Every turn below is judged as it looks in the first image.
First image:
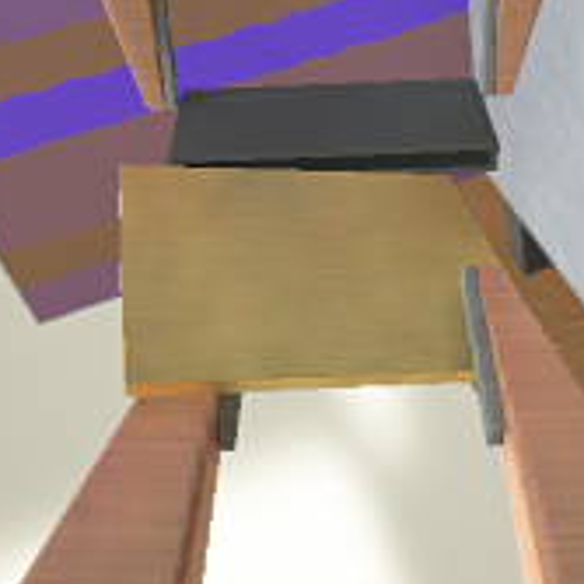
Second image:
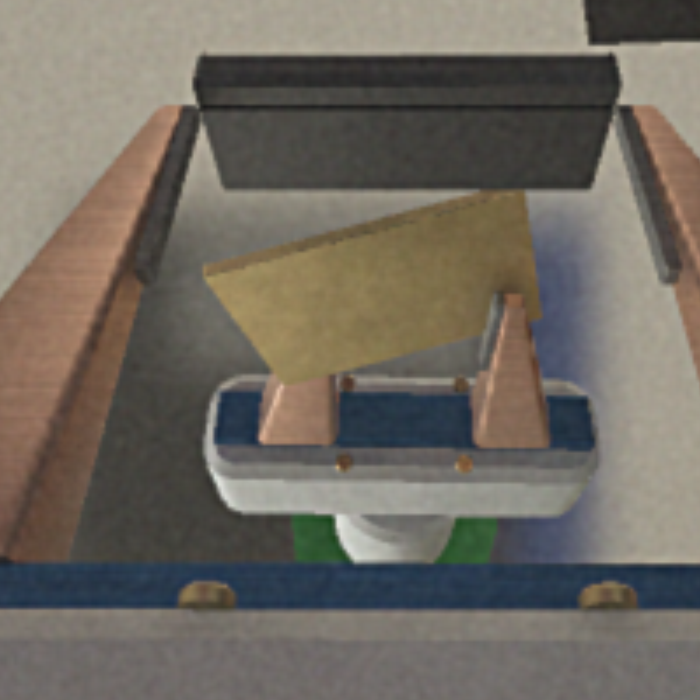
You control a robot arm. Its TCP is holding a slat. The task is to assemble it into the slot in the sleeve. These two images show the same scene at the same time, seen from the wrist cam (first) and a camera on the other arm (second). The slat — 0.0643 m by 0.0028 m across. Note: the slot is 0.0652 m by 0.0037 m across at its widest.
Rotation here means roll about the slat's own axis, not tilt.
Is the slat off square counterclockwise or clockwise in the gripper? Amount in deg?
11.2 deg clockwise
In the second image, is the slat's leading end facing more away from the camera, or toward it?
Toward
